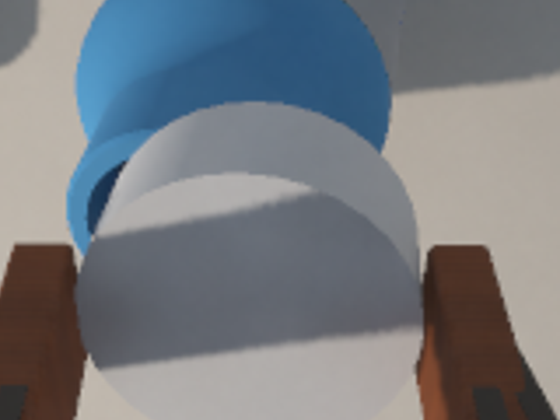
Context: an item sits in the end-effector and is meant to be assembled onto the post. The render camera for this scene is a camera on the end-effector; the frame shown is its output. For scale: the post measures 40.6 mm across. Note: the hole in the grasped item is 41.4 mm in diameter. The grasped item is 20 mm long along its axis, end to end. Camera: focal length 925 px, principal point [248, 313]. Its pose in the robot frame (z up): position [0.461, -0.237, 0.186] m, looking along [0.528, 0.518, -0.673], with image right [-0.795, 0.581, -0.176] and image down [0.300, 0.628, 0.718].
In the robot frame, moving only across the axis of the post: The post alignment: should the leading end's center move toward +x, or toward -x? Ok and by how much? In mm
13.3 mm +x
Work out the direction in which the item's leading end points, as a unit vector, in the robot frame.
[0.15, 0.09, -0.99]
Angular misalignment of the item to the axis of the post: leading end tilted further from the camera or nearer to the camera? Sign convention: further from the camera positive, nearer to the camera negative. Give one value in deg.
10
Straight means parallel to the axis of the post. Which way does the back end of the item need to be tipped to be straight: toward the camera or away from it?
The back end needs to be tipped away from the camera.
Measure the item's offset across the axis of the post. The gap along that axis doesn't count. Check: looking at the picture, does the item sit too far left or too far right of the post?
Too far right
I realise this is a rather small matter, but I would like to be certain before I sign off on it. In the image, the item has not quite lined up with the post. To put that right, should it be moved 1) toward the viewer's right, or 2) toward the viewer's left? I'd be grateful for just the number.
2
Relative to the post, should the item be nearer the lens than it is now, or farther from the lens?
Farther
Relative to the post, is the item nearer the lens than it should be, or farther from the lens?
Nearer
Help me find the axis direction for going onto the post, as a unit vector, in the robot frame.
[0.00, 0.00, -1.00]
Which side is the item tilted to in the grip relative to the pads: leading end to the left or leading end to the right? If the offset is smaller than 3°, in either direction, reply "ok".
right
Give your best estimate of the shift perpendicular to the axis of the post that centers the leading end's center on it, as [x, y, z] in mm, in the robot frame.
[13.3, -3.0, 0.0]
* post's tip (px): [188, 237]
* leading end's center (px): [261, 245]
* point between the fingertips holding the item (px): [250, 299]
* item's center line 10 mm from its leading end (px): [254, 284]
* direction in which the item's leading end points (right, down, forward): [0.11, -0.61, 0.79]
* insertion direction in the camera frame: [0.18, -0.72, 0.67]
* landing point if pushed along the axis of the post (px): [267, 221]
